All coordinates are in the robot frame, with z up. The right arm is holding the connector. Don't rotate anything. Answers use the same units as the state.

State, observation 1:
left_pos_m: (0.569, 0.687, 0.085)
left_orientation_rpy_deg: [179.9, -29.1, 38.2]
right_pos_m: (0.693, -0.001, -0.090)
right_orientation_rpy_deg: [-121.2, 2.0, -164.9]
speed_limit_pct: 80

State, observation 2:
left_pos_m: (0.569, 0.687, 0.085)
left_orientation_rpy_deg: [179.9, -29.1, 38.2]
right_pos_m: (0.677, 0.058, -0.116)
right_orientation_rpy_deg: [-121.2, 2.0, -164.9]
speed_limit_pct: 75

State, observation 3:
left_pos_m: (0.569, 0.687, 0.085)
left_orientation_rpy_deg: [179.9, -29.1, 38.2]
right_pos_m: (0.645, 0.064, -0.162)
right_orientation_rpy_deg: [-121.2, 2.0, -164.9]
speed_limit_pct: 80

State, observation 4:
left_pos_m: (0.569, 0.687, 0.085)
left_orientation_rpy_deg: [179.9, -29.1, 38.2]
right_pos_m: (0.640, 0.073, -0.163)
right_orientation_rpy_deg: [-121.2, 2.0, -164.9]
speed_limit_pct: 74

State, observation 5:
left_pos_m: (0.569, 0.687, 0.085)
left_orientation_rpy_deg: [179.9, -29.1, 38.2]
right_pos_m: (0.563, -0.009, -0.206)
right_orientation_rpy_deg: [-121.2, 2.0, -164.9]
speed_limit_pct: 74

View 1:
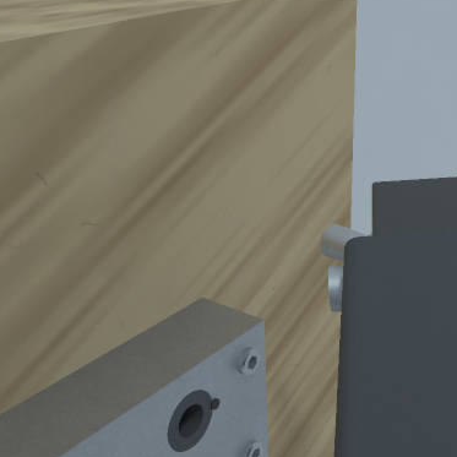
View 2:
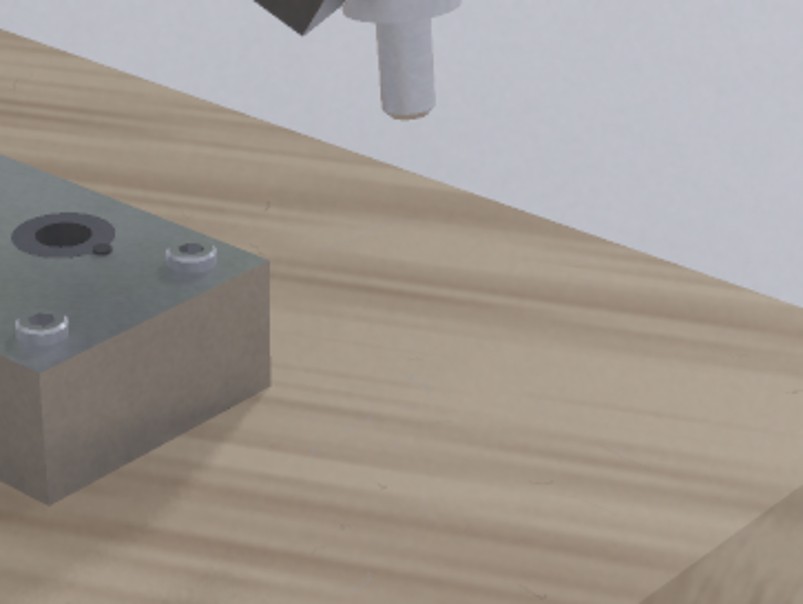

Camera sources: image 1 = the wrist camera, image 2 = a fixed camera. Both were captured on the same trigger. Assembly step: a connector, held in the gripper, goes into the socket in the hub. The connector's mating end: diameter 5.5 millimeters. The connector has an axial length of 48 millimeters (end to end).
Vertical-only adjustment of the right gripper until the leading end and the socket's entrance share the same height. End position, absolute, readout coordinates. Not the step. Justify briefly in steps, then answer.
Now at (0.563, -0.009, -0.206)
Move by (0.000, 0.000, -0.011)
x: 0.563 + 0.000 = 0.563
y: -0.009 + 0.000 = -0.009
z: -0.206 - 0.011 = -0.217
=> (0.563, -0.009, -0.217)

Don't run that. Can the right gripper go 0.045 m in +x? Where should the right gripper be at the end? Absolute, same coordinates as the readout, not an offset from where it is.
(0.608, -0.009, -0.206)
